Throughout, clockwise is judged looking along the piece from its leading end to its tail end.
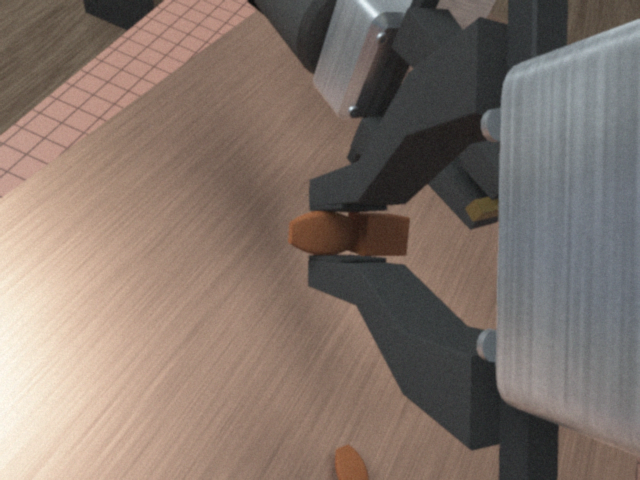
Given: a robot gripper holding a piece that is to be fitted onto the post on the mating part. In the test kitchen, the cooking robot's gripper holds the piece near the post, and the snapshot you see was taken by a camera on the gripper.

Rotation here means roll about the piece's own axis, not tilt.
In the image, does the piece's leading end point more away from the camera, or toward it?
away
